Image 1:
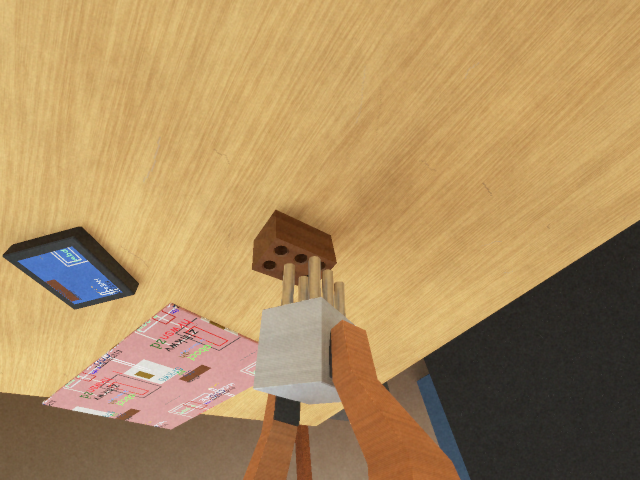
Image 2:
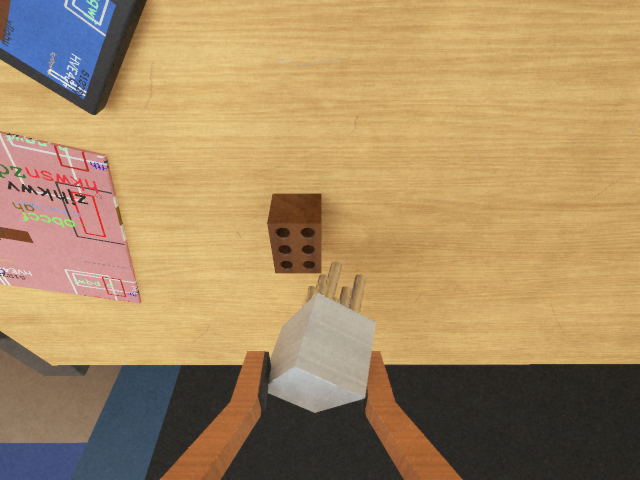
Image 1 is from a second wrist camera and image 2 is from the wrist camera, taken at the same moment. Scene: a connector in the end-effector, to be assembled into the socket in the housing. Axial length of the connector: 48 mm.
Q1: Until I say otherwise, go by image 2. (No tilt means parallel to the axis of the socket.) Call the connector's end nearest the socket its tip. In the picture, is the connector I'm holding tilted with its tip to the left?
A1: No
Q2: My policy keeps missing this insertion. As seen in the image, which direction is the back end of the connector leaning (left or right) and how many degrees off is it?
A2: Left, 14.2 degrees
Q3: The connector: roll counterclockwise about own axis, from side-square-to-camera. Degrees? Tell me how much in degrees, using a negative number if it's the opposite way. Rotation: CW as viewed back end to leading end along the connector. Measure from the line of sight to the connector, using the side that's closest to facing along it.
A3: -20.0
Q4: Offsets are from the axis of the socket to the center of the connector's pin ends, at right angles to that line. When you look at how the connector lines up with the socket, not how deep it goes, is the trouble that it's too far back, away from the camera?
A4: No
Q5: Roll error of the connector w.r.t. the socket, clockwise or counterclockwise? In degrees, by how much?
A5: 26.7 deg clockwise
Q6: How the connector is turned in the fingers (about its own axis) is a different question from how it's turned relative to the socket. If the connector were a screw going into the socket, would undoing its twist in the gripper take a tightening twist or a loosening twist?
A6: It would take a loosening twist of 26.5 degrees.
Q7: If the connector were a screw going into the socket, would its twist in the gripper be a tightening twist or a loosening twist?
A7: It would be a tightening twist of 26.5 degrees.
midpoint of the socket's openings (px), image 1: [295, 266]
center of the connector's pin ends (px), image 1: [315, 275]
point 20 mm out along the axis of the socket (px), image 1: [297, 296]
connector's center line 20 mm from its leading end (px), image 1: [315, 318]
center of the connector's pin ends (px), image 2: [335, 283]
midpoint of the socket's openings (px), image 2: [296, 250]
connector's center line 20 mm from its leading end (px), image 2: [325, 322]
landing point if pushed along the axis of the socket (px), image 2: [333, 247]
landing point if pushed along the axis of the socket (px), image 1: [310, 241]
